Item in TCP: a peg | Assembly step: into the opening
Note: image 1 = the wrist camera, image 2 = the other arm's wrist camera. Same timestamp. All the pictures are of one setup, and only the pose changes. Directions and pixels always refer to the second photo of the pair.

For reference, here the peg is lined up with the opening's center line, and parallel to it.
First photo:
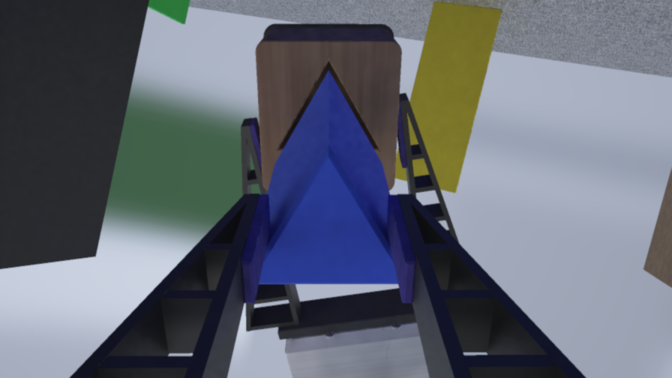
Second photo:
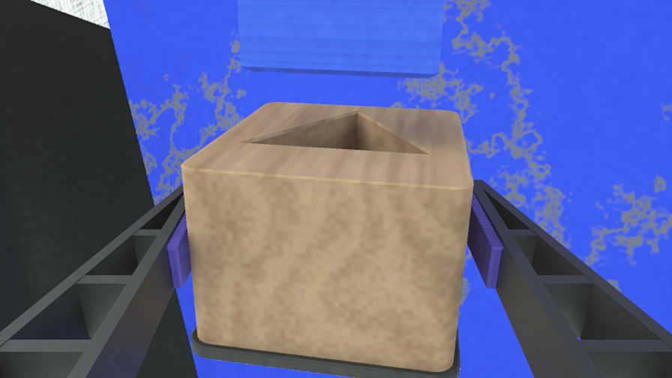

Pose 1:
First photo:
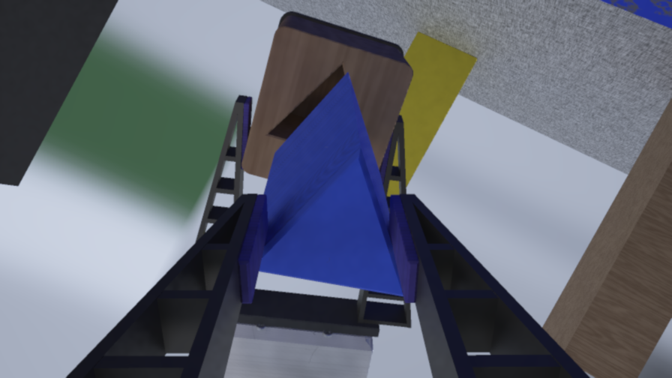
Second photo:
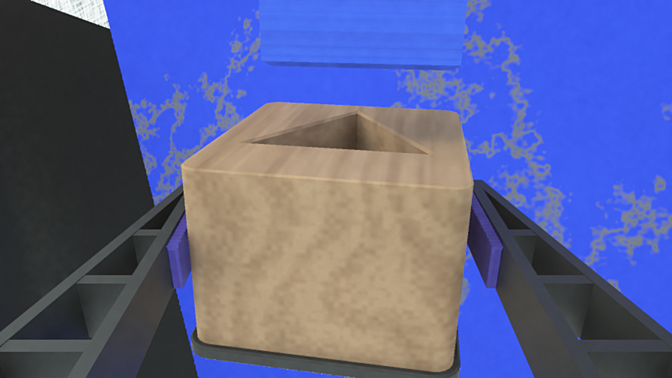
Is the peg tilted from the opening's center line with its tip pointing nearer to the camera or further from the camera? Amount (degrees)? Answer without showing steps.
0°
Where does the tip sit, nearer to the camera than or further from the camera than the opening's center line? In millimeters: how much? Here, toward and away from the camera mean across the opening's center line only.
Further, 1.1 mm
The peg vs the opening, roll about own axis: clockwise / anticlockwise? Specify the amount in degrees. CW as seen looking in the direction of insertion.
Anticlockwise, 5°
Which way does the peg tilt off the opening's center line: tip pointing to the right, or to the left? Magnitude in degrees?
0°

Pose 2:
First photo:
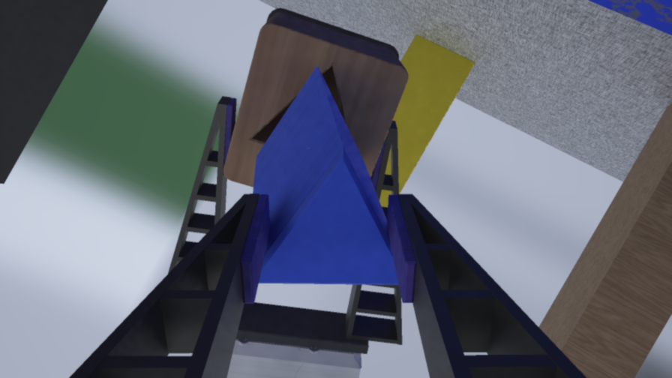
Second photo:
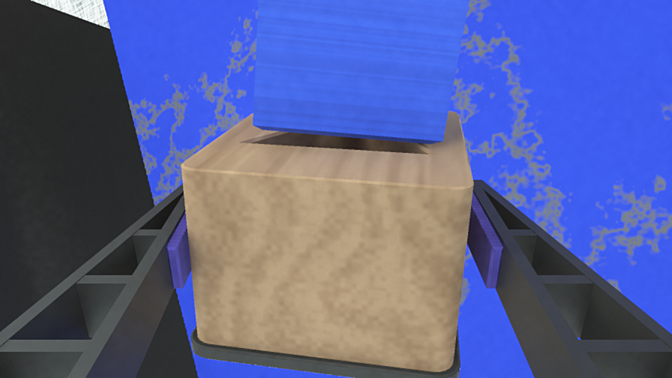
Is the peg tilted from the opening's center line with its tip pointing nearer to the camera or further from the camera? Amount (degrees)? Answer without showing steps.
Further, 1°
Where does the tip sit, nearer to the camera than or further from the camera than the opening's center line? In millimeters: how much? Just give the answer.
Further, 0.1 mm
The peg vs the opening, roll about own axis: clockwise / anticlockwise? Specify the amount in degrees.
Anticlockwise, 13°
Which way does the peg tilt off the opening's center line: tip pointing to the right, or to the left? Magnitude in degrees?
Left, 5°

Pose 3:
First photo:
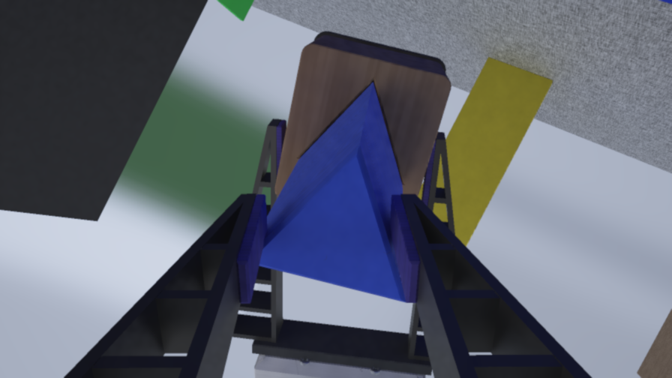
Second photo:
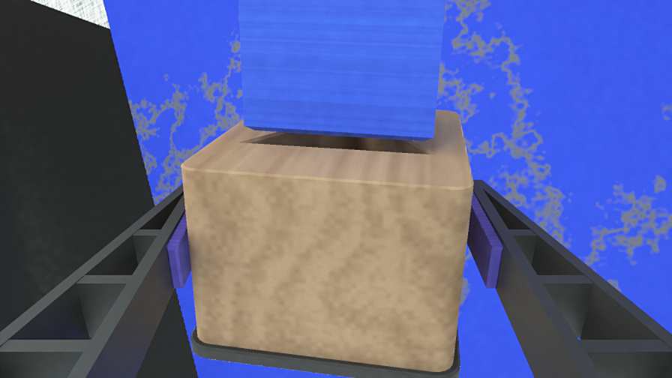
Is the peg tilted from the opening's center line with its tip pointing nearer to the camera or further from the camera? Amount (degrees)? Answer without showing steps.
0°
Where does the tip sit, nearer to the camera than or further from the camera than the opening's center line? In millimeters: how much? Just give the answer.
Further, 0.1 mm
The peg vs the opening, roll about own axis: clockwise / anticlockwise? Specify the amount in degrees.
0°
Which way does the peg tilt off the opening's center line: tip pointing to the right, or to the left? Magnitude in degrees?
0°

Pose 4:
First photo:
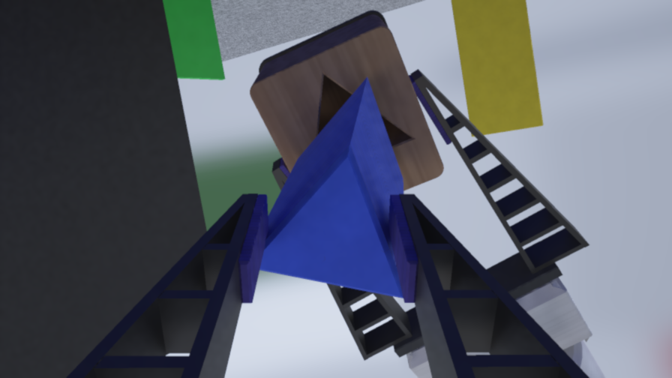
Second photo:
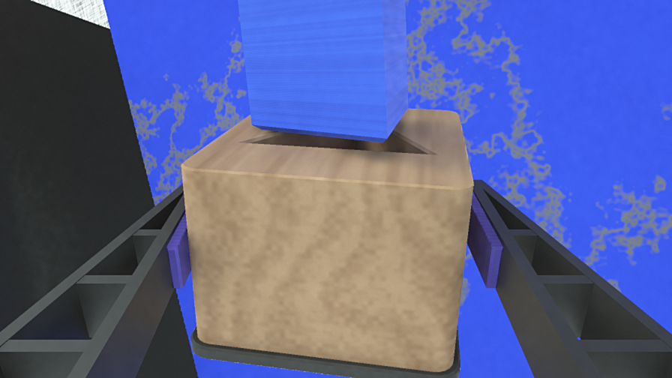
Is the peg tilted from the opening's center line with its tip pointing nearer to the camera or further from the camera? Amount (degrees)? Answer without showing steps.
Nearer, 5°
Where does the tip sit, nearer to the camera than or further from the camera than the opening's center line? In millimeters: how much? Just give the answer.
Nearer, 2.6 mm
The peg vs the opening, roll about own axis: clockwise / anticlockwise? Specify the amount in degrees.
Clockwise, 33°
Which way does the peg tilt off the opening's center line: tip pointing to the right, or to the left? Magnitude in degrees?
Right, 5°
